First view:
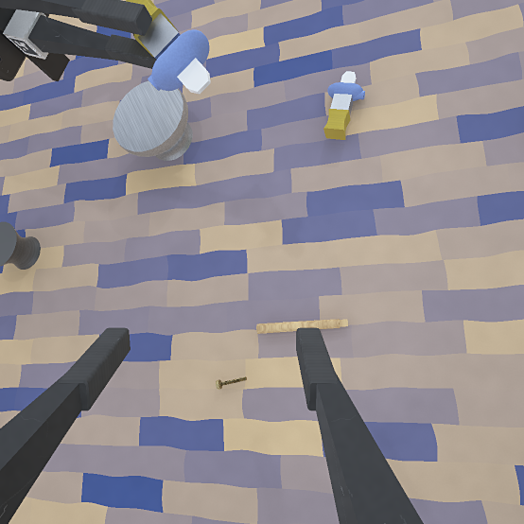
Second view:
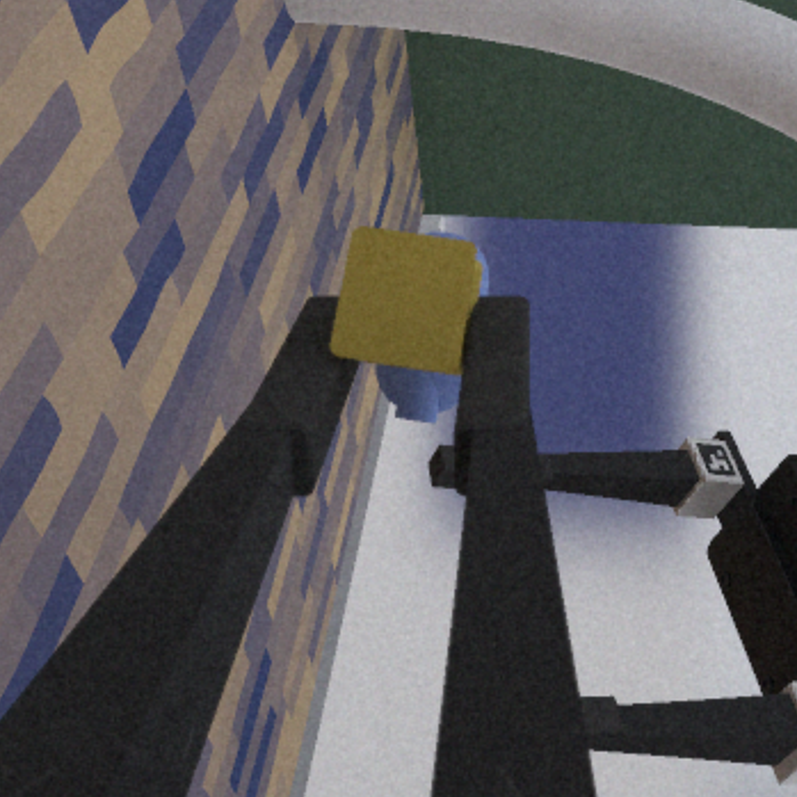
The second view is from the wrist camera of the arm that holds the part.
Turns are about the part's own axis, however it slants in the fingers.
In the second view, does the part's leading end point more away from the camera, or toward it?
Away

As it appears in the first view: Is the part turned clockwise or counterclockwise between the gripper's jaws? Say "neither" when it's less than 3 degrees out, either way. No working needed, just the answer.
Counterclockwise
